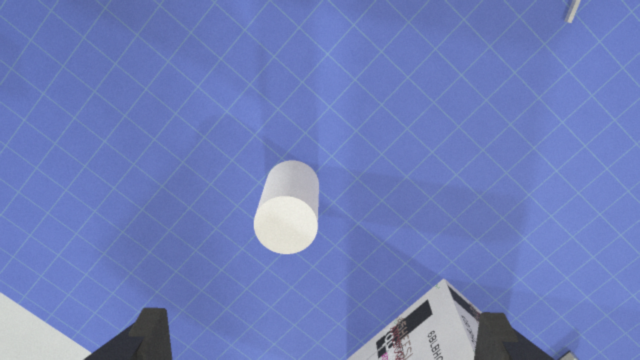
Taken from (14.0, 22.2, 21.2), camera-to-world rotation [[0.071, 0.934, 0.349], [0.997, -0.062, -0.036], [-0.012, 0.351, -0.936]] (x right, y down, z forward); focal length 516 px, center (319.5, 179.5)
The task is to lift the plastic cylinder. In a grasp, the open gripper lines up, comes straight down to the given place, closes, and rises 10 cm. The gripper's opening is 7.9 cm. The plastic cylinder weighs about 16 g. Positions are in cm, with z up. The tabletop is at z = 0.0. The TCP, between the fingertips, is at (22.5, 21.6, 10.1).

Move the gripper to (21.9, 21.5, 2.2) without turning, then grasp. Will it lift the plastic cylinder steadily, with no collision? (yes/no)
yes

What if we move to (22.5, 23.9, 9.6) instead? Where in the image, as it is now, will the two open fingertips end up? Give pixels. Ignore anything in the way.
(264, 321) and (560, 325)
